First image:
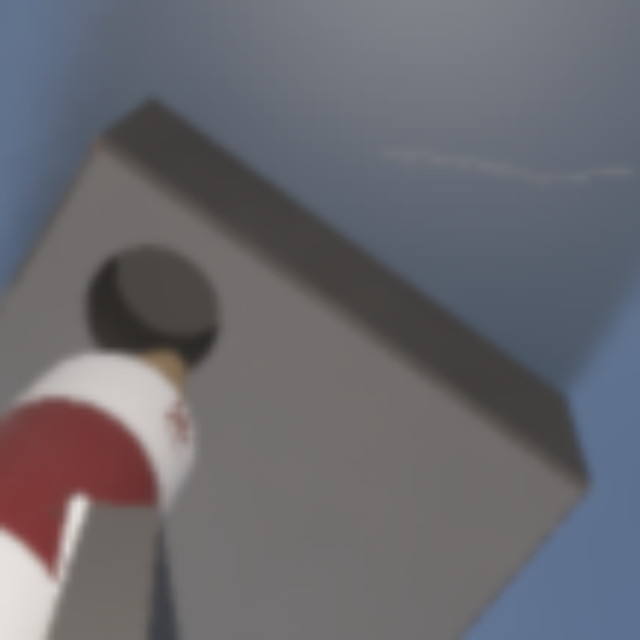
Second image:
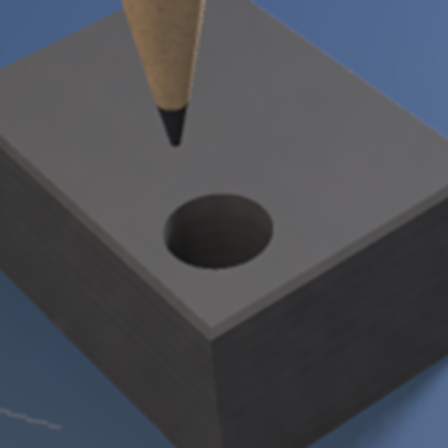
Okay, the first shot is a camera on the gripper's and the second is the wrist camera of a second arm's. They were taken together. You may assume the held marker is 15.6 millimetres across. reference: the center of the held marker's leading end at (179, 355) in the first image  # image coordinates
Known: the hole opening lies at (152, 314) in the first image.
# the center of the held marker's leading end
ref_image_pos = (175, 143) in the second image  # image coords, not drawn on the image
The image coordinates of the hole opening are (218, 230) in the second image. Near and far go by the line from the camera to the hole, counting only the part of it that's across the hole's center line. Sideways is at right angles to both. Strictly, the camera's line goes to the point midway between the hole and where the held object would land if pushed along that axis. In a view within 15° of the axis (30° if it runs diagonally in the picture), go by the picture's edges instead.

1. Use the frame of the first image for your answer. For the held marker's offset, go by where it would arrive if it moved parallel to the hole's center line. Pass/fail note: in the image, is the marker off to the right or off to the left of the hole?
Off to the right

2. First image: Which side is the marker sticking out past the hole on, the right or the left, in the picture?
right

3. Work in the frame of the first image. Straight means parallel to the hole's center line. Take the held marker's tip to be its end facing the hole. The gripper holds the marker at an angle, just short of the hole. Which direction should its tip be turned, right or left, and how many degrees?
Left, 4 degrees

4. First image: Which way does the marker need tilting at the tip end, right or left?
Left
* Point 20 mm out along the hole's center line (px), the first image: (121, 361)
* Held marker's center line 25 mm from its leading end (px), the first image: (126, 417)
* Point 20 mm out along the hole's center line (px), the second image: (207, 119)
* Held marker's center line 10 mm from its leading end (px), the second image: (170, 86)
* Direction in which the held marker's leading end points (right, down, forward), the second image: [0.02, 0.56, 0.83]
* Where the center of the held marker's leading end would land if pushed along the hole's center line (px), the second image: (185, 221)
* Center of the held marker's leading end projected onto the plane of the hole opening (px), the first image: (197, 321)
